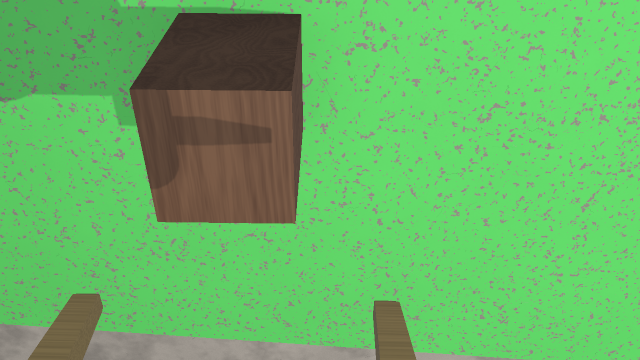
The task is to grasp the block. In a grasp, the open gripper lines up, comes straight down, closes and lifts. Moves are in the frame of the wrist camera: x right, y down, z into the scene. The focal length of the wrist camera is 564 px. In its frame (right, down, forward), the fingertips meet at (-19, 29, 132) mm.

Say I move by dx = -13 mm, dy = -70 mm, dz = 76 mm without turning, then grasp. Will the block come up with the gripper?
Yes.
